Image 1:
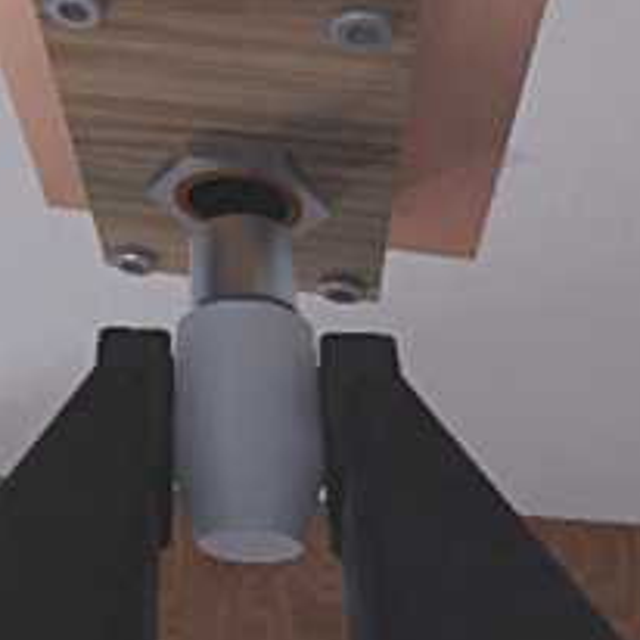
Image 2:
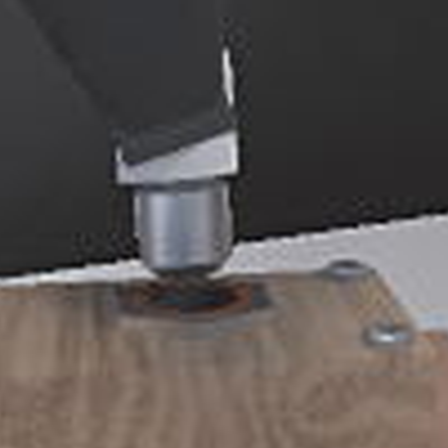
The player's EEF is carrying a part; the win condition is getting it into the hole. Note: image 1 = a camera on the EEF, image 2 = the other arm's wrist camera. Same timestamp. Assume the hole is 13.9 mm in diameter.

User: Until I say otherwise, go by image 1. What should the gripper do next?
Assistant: Tilt the part's rear end 7° left and 4° to the far side, pivoting on its tip. Shift the part 0.8 mm left and 0.6 mm to the far side. Then slide it straight in.
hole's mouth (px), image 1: [237, 203]
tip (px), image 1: [241, 228]
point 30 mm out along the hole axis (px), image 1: [209, 444]
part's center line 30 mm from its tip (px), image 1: [248, 477]
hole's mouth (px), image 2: [192, 298]
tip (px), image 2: [188, 272]
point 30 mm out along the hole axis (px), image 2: [186, 87]
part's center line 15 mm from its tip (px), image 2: [178, 168]
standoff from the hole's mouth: 3.6 mm
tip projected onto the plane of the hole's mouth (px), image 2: [189, 296]
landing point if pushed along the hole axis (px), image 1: [244, 202]
